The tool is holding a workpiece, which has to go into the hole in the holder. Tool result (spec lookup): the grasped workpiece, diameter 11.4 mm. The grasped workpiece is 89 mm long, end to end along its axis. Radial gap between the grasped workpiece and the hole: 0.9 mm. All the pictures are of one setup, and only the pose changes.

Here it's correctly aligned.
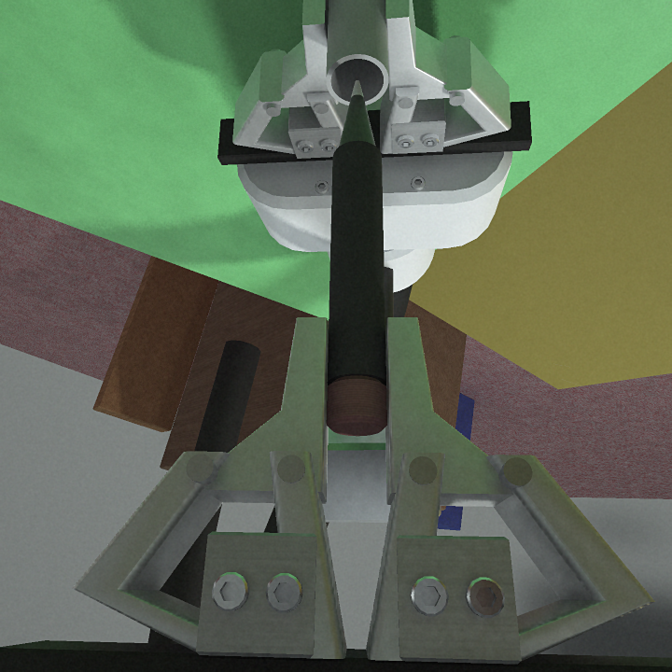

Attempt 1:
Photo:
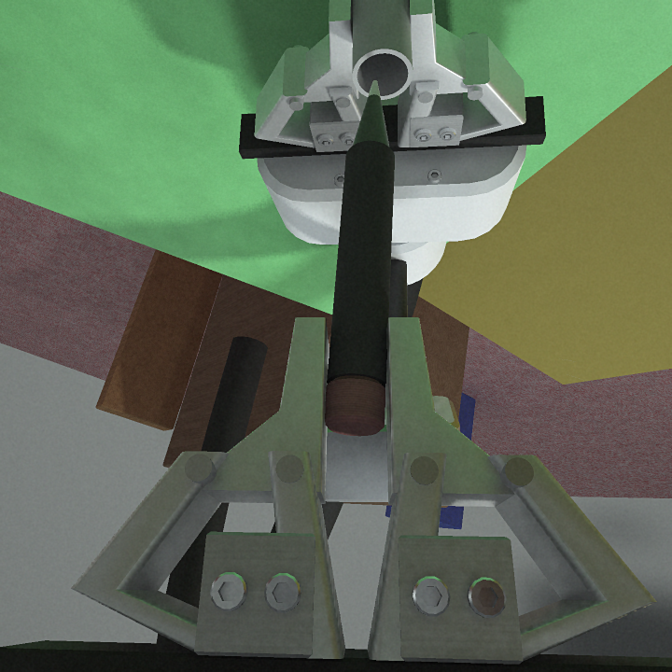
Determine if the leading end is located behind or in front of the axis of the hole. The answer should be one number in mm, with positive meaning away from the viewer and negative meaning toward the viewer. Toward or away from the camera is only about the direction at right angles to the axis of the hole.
-4

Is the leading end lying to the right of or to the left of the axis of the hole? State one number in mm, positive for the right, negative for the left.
-2
